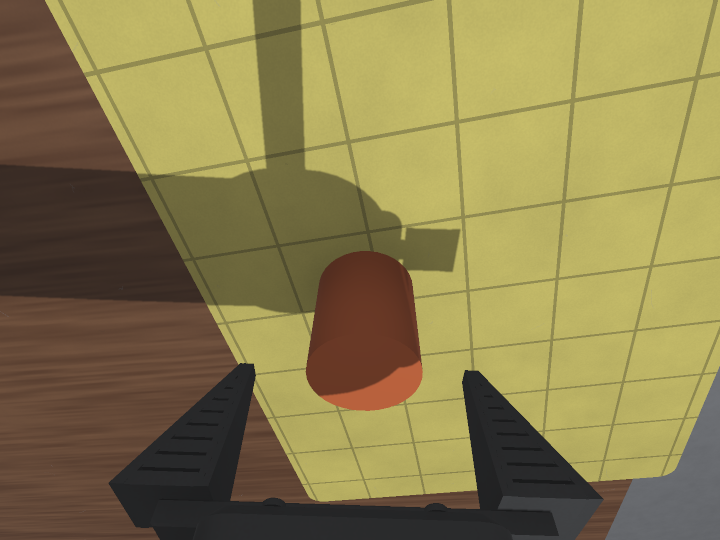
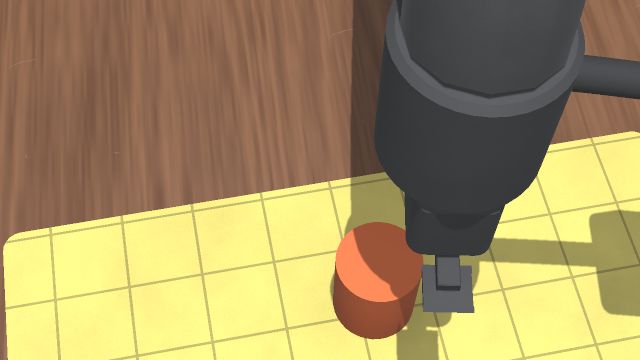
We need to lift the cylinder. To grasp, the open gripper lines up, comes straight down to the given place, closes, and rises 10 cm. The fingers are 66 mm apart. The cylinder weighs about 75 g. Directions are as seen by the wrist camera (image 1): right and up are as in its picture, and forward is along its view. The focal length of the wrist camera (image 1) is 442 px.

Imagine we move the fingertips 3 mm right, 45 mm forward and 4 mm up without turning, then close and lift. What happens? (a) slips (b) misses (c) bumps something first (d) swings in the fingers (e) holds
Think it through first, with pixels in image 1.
Open fingertips: [287, 336] and [445, 341]
Their height above the table: 34 mm
Way in: clear.
The fingers overlap it by 18 mm from their tips.
Width at the pads: 44 mm
Once gripped, the pads press on it head-on.
Weight: about 75 g
Center of mass: [364, 327], 1 mm horizontally from the middle of where it's gripped
The pads can hold that.
Answer: e

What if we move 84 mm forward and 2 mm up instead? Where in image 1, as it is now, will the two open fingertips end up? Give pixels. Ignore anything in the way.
[294, 327] and [424, 331]

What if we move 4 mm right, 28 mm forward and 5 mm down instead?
[282, 366] and [456, 371]

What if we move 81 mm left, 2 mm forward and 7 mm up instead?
[4, 346] and [209, 353]
